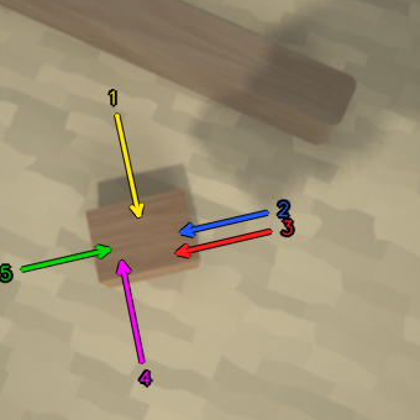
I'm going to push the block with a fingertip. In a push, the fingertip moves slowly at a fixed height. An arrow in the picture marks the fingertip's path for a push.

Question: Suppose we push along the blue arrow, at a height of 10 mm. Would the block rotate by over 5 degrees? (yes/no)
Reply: no
